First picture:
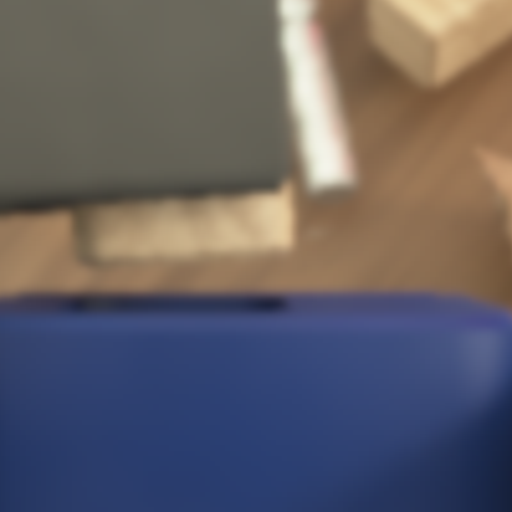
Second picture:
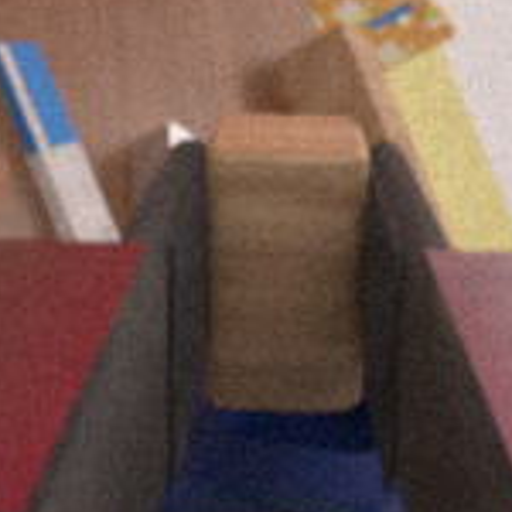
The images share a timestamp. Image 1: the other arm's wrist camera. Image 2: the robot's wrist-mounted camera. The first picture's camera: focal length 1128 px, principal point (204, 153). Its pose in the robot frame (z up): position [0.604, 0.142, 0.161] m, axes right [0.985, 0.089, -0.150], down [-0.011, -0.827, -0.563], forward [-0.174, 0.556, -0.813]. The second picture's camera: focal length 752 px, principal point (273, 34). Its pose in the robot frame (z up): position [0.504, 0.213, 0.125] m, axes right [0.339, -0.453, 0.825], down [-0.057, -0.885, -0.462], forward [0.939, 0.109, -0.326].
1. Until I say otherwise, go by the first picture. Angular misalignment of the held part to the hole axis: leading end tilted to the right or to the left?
right
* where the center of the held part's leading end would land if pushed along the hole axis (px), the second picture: (281, 396)
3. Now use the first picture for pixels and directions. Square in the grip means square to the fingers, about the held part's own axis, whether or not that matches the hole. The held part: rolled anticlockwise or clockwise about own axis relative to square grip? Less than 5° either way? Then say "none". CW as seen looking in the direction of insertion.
none
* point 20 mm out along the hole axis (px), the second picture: (316, 234)
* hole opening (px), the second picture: (310, 400)
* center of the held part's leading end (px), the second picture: (282, 368)
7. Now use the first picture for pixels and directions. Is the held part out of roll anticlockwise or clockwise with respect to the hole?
anticlockwise
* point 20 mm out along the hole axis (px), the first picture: (177, 59)
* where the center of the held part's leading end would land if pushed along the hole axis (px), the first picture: (179, 300)
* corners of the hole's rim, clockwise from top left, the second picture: (252, 353), (390, 371), (383, 459), (216, 433)
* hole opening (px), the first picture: (177, 303)
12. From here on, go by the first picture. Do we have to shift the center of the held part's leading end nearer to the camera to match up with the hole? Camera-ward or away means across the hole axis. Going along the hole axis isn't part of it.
yes
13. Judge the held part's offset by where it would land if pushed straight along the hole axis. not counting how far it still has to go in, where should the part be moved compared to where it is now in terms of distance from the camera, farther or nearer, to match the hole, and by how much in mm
nearer, 3.4 mm
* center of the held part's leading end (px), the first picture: (179, 260)
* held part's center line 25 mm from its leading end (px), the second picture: (286, 163)
